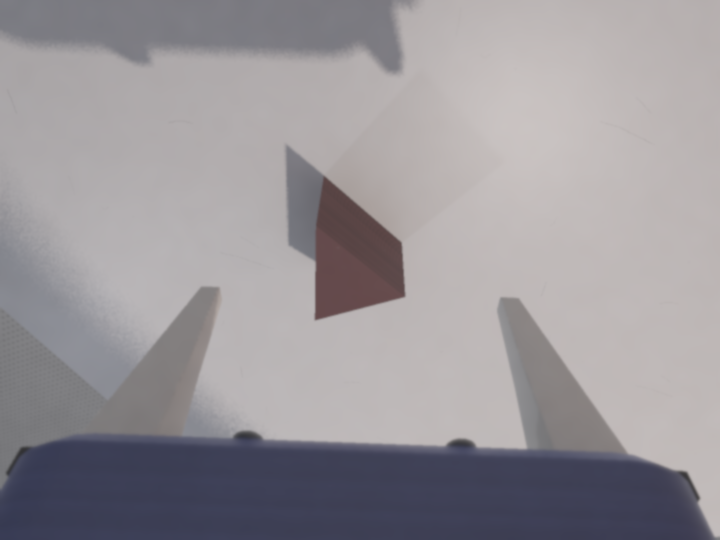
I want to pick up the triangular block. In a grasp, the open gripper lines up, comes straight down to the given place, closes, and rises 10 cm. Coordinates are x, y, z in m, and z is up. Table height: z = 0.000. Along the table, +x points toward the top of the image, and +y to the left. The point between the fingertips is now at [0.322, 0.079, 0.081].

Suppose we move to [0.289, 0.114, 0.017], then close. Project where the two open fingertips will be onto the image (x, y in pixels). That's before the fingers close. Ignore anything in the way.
[186, 246] and [367, 253]

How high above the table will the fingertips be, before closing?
0.017 m

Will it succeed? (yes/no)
no
